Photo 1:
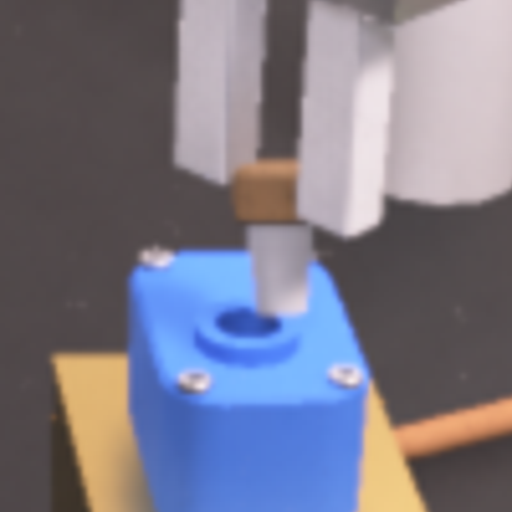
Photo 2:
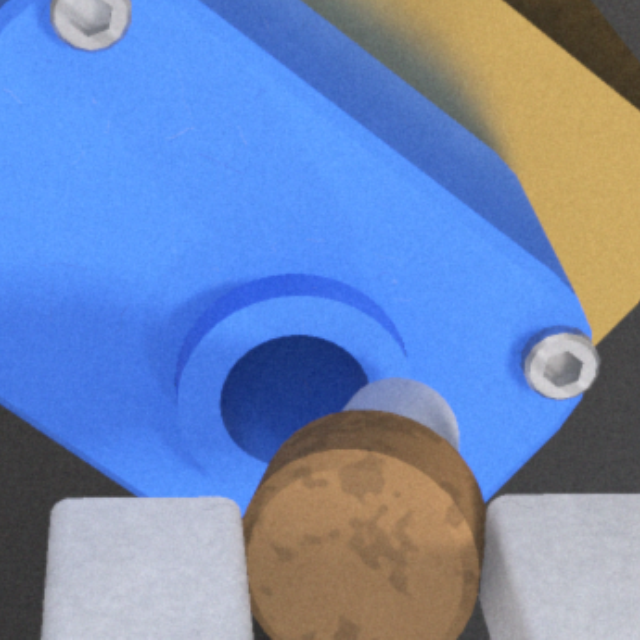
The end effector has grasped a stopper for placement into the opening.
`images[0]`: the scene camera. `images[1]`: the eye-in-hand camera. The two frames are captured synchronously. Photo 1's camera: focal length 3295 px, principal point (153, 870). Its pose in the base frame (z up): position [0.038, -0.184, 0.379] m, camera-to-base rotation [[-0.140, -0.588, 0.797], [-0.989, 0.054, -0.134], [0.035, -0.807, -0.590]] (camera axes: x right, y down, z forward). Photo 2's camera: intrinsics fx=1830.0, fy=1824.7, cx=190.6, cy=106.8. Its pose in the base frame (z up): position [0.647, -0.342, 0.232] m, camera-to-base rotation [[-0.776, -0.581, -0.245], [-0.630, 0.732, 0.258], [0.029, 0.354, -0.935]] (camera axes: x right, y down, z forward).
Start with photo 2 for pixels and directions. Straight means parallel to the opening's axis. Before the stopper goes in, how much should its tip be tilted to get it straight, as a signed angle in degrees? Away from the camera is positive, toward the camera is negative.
-13.2°

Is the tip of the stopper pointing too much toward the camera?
No

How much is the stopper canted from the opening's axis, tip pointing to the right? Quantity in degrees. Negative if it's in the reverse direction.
+12.2

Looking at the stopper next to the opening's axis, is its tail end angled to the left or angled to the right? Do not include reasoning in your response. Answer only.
Left

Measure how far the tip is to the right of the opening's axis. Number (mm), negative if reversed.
+8

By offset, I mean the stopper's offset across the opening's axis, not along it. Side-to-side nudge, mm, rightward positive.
-8 mm
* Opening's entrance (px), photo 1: (247, 323)
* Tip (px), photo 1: (281, 310)
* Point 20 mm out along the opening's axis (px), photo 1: (253, 225)
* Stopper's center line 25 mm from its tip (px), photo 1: (278, 174)
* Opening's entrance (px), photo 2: (295, 402)
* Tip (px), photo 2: (399, 434)
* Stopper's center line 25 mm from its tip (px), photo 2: (356, 562)
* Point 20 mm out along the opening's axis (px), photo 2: (318, 539)
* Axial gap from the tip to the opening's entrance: 5 mm
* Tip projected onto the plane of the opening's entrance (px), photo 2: (390, 400)
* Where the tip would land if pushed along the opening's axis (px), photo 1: (279, 337)
